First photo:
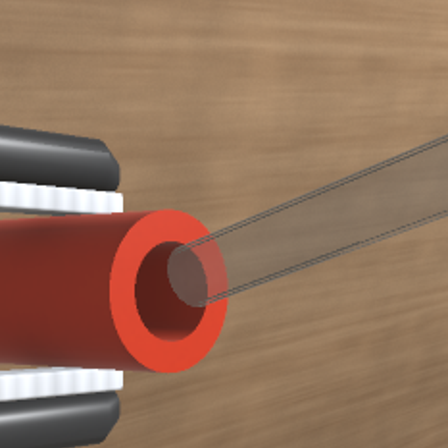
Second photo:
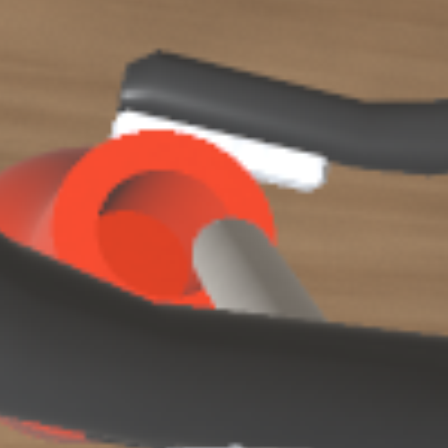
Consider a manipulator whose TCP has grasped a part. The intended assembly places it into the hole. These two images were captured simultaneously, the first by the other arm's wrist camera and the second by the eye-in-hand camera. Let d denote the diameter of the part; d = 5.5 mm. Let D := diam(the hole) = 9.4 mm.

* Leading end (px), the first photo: (191, 276)
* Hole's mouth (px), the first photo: (172, 291)
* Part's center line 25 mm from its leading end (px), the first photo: (422, 185)
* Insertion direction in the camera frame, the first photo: [-0.83, 0.00, 0.55]
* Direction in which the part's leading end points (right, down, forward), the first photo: [-0.79, 0.26, 0.56]
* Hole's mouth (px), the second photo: (165, 233)
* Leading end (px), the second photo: (233, 255)
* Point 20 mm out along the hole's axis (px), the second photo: (197, 205)
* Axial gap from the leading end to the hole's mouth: 6.5 mm
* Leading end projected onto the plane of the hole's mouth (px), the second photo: (221, 263)
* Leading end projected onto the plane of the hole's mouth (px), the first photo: (139, 276)
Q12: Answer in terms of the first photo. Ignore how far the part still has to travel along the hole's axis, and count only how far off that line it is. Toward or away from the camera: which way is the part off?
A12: Toward the camera
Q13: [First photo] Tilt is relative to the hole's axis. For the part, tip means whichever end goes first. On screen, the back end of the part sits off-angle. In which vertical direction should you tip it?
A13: Down
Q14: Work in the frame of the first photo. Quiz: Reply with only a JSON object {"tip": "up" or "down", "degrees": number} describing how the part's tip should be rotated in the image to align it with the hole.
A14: {"tip": "up", "degrees": 15}
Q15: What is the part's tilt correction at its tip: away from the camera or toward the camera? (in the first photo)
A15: The tip needs 2° toward the camera.
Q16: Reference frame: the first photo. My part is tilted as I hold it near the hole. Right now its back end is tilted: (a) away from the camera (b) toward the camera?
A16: b
